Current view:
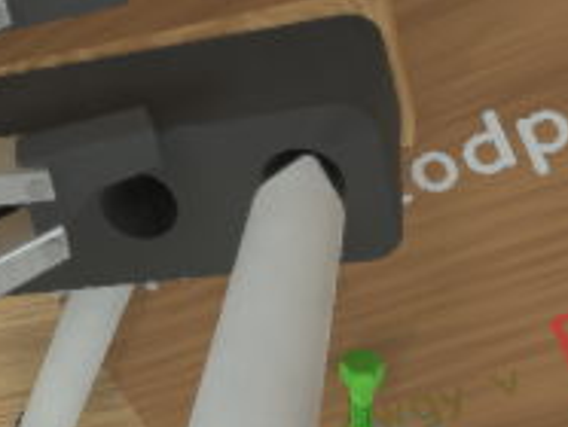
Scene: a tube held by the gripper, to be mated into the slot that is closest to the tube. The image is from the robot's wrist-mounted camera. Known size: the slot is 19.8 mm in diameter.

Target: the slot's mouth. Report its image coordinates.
(302, 185)
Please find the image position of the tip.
(308, 164)
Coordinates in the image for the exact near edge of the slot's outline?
(308, 149)
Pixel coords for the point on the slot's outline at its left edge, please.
(260, 177)
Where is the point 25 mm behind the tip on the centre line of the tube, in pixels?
(292, 238)
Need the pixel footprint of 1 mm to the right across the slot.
4.4
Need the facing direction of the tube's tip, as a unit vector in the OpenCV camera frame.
[0.22, -0.42, 0.88]
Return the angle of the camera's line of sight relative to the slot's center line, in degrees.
35
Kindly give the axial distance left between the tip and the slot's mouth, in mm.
4.2
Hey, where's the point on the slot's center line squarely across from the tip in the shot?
(300, 196)
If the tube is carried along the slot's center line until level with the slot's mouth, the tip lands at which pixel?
(310, 154)
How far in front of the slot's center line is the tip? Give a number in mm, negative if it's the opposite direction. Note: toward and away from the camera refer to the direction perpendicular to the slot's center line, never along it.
8.7
